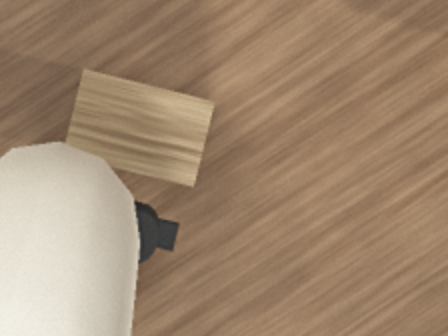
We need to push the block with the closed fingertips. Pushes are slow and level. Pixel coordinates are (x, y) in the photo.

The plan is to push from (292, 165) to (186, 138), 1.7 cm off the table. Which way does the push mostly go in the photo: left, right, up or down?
left

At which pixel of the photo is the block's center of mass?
(139, 127)

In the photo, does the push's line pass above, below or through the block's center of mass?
Through it

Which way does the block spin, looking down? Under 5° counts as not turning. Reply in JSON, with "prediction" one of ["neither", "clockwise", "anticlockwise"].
{"prediction": "neither"}
